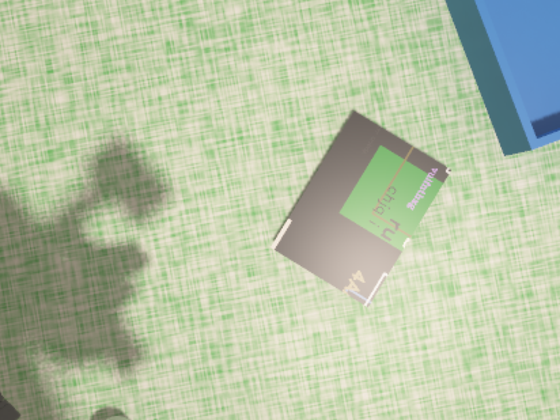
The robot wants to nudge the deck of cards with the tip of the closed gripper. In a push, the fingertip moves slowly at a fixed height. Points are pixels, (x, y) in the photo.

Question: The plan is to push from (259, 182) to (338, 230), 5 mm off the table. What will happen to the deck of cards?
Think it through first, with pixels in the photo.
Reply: In the photo, it goes mostly right.
The center of mass is at (360, 208).
The push's line passes below the center of mass.
Pushing right, below the center of mass, turns it counterclockwise.
Answer: It slides, and turns counterclockwise by about 25° (seen from above).
